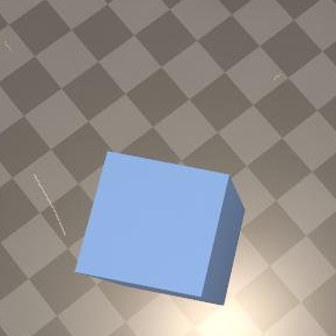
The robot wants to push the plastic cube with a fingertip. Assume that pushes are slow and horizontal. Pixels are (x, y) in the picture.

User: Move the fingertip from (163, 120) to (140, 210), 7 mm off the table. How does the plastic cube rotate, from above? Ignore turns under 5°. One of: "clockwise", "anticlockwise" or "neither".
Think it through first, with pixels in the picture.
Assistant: In the picture, it goes mostly down.
The center of mass is at (171, 236). Projected to the push's height, it's at (183, 245).
The push's line passes left of the center of mass.
Pushing down, left of the center of mass, turns it counterclockwise.
Answer: anticlockwise
